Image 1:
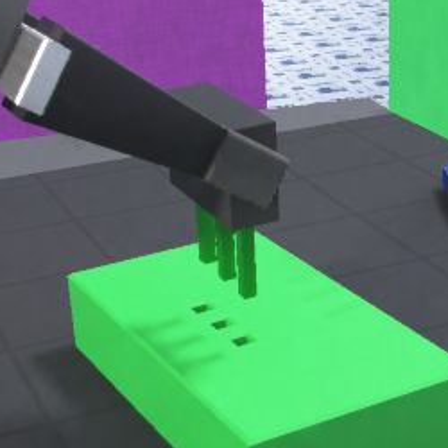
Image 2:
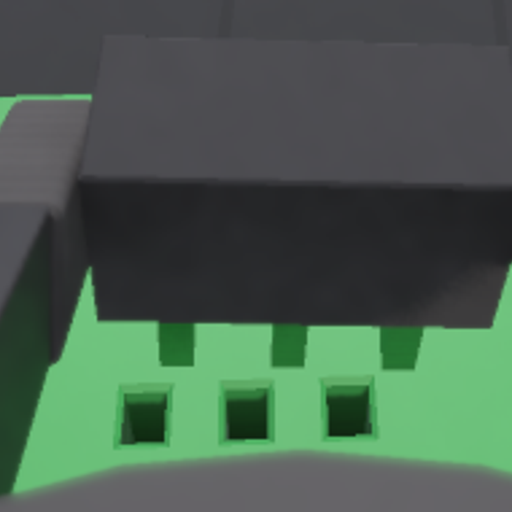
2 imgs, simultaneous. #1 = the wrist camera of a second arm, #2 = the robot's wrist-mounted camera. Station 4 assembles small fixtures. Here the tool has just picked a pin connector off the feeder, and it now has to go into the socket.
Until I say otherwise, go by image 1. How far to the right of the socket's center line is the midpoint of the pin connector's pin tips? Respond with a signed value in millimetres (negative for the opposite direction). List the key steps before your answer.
Leading end at x=227, y=277, socket at x=221, y=322
Gap along the axis ≈ 15.4 mm
Pushed straight in, it lands at x=230, y=329
Its miss has a component of 8.1 px right
Scale that way ≈ 3.67 px/mm
Offset = 8.1 / 3.67 = 2.2 mm
Answer: 2.2

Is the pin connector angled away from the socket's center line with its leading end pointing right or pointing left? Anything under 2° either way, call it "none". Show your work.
Leading end at x=227, y=277
30 mm back along its center line: x=221, y=171
If it were straight, that would be at x=221, y=169
The difference has a component of 0.2 px left
At about 3.95 px/mm, that's 0.2 / 3.95 = 0.1 mm
Its top leans asin(0.1 / 30) = 0° that way
Answer: none

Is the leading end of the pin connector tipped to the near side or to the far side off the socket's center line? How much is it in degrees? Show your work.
If it were straight, the pin connector would be seen about 66° from end-on
It's seen about 63° from end-on
Its top leans 66 - 63 = 3° to the near side, so its leading end points to the far side
Answer: 3° to the far side

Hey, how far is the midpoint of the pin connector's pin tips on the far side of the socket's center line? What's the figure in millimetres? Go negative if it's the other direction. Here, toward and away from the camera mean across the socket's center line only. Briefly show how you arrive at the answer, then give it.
Image 1: leading end at x=227, y=277, socket at x=221, y=322
Image 2: leading end at x=287, y=349, socket at x=246, y=411
Let g be the gap along the axis, d the offset away from image 1's camera, and s the offset to the right in image 1
s ≈ 2.2 mm
In image 1 it looks 11.9 mm out along the axis: 0.9 g + 0.44 d = 11.9
In image 2 it looks 4.9 mm across the axis (right is positive): -0.86 d + 0.52 s = 4.9
Solving: g = 15.4 mm, d = -4.4 mm
Answer: -4.4

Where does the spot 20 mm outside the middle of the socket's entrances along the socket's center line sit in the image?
x=217, y=255

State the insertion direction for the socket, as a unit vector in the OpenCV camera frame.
[0.03, 0.90, 0.44]

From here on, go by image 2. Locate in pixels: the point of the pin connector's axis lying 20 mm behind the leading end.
x=294, y=261

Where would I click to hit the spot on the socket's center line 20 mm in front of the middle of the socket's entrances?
x=241, y=331

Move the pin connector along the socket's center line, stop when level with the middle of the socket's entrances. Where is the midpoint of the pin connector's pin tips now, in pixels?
x=288, y=409

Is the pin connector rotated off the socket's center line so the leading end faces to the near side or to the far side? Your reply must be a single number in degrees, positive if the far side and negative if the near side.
1

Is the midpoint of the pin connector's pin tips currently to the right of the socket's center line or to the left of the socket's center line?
Right

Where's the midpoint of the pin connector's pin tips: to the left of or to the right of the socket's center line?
Right
